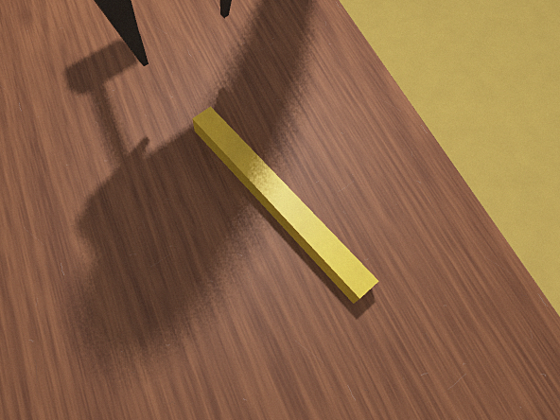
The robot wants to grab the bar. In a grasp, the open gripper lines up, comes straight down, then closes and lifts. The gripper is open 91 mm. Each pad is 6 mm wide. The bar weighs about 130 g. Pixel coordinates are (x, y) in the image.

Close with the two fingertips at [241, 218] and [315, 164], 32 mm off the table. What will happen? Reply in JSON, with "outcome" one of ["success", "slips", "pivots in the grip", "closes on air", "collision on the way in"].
{"outcome": "closes on air"}
